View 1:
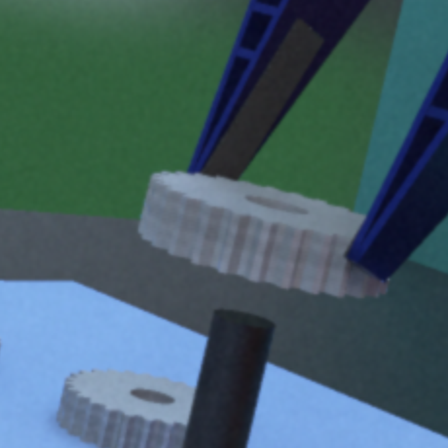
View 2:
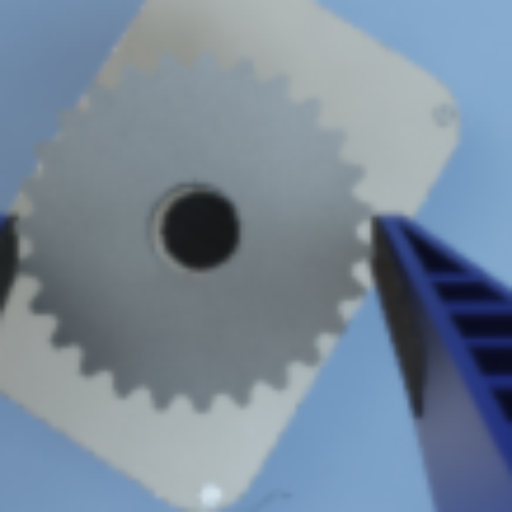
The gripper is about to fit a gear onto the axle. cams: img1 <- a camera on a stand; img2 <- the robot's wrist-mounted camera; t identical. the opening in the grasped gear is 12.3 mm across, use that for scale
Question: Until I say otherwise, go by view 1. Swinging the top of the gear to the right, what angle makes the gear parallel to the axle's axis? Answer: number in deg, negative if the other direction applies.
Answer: -1
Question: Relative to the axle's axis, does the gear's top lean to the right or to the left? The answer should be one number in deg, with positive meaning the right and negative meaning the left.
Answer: 1
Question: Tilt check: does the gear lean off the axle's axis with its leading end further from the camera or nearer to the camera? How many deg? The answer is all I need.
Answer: 1 degree further
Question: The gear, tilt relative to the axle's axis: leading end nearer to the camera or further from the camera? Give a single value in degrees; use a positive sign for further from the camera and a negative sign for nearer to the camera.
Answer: 1
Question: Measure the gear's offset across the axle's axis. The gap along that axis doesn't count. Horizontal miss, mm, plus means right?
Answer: 1 mm
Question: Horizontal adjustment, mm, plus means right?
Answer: -1 mm
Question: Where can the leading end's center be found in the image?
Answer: [263, 259]
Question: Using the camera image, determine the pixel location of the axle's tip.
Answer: [244, 318]
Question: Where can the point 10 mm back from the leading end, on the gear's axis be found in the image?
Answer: [276, 206]
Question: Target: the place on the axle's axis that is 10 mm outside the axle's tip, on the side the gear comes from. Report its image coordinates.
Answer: [256, 266]
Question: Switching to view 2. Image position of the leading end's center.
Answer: [196, 231]
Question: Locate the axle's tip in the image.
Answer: [200, 230]
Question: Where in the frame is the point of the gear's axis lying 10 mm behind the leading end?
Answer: [194, 229]
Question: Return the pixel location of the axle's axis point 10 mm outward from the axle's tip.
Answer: [201, 228]
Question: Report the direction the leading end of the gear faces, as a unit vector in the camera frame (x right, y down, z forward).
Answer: [0.00, 0.13, 0.99]
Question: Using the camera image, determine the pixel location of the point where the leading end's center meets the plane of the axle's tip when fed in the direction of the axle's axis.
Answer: [195, 234]
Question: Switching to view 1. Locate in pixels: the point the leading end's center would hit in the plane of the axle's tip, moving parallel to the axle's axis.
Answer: [249, 319]
